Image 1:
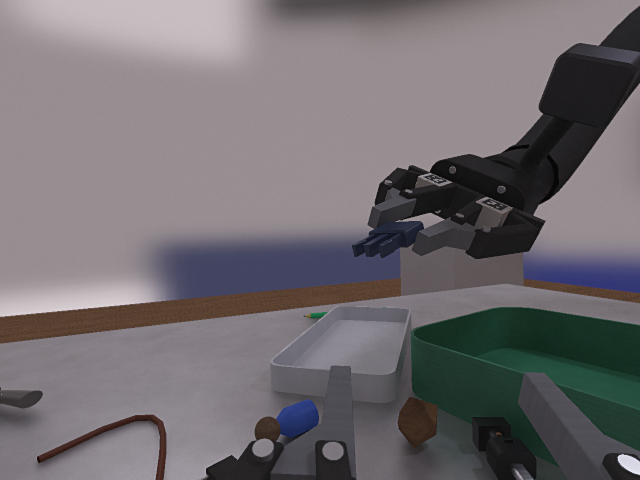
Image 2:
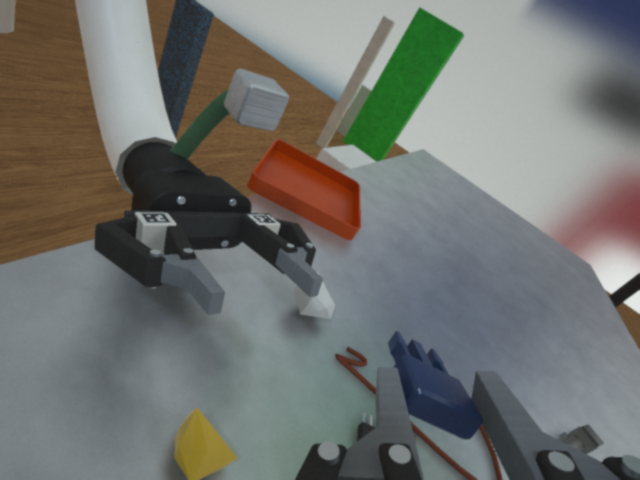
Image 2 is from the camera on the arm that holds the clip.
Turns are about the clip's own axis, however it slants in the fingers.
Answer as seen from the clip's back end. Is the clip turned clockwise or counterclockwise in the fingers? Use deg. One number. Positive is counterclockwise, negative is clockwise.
-28
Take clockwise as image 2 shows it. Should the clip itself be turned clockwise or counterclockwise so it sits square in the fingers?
counterclockwise
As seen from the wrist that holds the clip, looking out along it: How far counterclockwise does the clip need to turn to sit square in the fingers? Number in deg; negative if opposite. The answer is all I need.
28
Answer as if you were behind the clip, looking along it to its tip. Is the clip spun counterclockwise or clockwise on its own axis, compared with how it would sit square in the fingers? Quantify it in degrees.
clockwise, 28°
